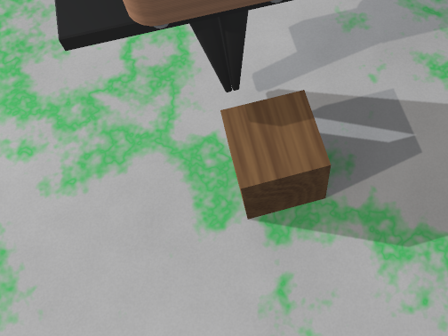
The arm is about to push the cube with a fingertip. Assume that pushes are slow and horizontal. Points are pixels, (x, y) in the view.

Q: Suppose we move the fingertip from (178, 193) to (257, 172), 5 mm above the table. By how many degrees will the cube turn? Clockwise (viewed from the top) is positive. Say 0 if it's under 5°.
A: 0
